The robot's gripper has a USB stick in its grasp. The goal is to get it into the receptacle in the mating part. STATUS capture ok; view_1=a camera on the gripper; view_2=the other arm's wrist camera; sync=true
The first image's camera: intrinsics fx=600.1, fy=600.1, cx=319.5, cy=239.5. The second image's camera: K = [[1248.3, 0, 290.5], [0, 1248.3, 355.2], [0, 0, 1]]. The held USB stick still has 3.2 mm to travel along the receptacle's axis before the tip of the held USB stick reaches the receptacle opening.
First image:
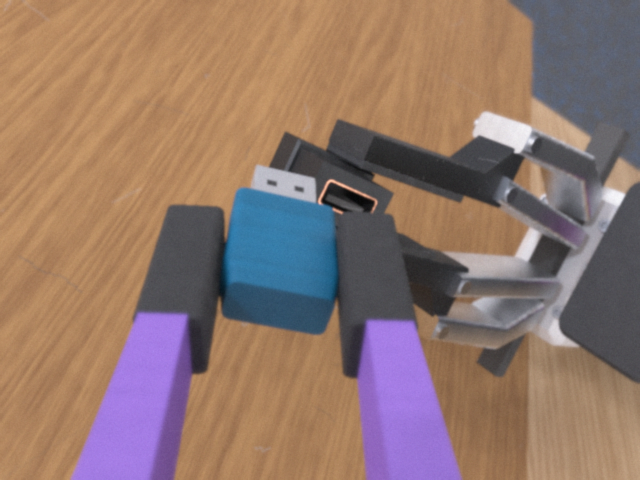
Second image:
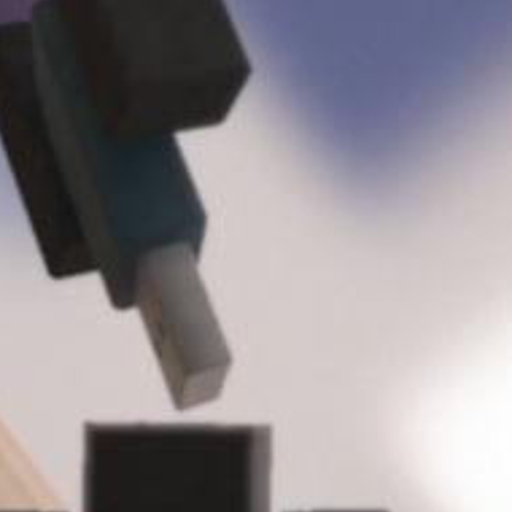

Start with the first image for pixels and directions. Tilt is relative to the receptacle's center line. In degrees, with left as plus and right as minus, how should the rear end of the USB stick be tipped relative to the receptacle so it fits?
-19.0°

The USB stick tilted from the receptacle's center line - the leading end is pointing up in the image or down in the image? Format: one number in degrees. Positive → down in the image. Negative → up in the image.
-15.2

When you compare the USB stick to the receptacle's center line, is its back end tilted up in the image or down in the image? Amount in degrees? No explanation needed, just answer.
down, 15.2°

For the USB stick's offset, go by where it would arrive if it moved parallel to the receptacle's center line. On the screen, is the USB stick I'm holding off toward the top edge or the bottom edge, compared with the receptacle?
top

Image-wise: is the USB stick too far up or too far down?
Too far up

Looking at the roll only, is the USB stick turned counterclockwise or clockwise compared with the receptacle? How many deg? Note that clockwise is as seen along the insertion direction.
counterclockwise, 14.7°

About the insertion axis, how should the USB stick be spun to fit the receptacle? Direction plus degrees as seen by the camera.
CW 14.7°

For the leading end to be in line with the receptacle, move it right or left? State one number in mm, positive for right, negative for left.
15.6

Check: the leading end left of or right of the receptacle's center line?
left

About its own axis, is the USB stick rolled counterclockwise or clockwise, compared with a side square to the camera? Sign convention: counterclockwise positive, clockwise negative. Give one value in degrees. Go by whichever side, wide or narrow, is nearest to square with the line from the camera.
-11.9

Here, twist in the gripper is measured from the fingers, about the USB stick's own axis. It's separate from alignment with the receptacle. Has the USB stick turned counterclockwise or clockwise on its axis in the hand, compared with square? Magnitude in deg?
clockwise, 11.9°

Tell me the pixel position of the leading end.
(283, 180)

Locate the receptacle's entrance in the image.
(348, 201)

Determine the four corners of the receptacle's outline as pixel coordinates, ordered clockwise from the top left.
(329, 180), (376, 201), (366, 222), (318, 202)

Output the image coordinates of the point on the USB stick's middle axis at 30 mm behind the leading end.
(279, 278)

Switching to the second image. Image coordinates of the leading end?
(204, 388)

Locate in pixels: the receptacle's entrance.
(187, 423)

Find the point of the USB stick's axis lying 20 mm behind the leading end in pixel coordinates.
(130, 194)

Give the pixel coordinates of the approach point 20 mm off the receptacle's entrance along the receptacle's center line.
(191, 162)

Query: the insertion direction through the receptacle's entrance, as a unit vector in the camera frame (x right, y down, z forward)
[-0.01, 1.00, -0.06]

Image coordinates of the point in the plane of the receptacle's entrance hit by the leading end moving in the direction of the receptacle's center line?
(203, 424)

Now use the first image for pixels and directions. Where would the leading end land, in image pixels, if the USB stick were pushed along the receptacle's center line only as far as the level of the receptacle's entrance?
(278, 176)
